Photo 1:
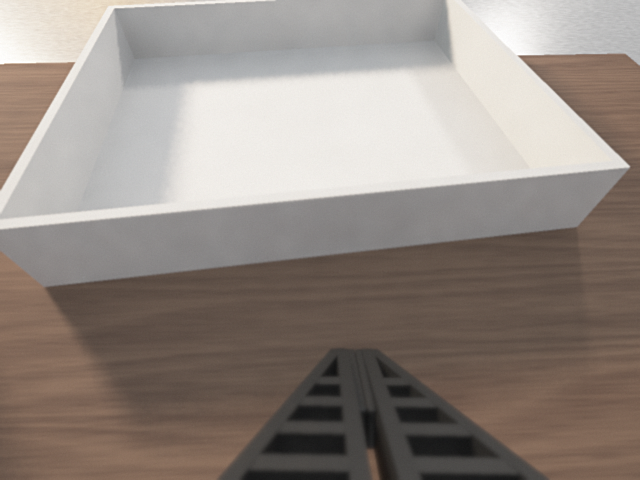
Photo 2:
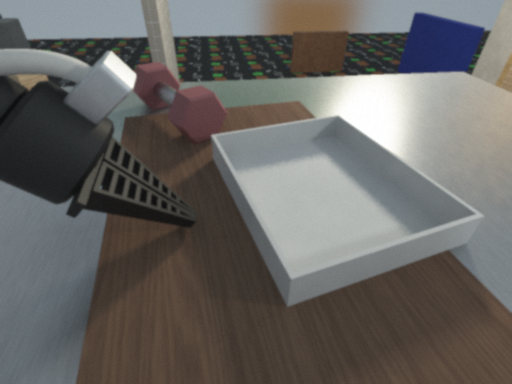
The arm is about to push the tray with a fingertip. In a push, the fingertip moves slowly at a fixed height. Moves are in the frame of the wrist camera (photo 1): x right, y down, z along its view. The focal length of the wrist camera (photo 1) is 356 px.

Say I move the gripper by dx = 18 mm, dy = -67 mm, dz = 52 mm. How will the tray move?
It slides, and turns counterclockwise by about 10° (seen from above).

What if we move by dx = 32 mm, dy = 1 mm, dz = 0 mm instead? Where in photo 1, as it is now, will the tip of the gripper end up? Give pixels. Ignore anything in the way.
(460, 366)
